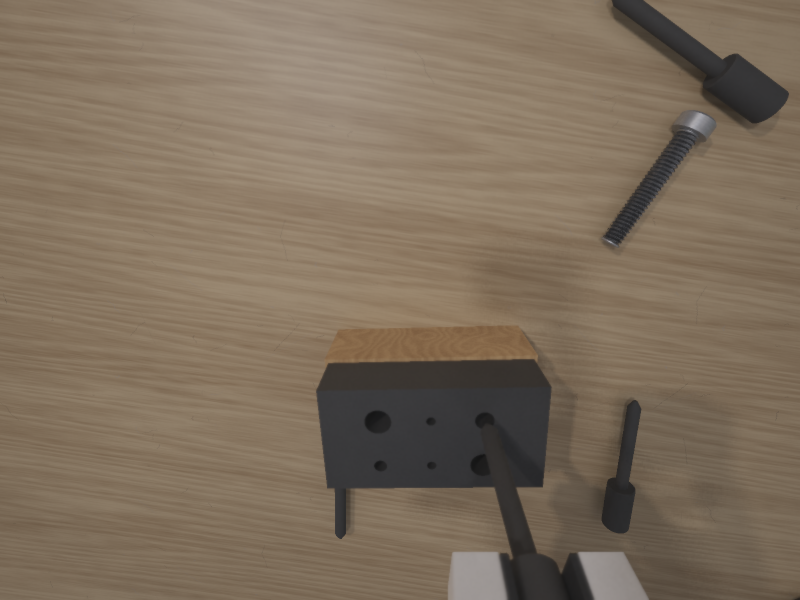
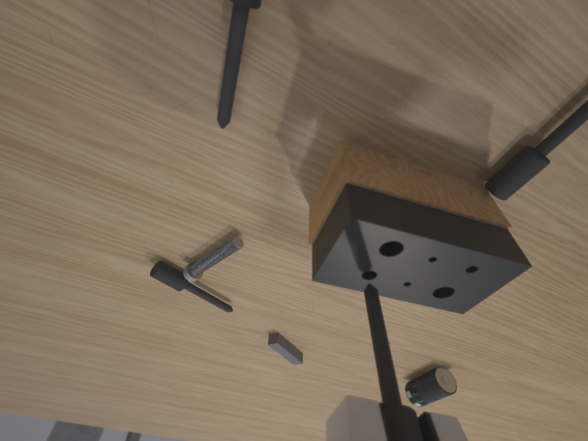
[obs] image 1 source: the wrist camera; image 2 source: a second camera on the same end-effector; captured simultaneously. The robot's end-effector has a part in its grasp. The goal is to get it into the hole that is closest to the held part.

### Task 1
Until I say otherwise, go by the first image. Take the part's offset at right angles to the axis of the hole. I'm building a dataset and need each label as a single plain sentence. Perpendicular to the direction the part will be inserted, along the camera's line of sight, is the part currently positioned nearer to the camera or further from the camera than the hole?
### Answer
It is positioned nearer to the camera.

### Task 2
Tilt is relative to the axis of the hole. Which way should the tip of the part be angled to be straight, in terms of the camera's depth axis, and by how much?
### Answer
Away from the camera, 5°

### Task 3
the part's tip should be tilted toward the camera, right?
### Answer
no
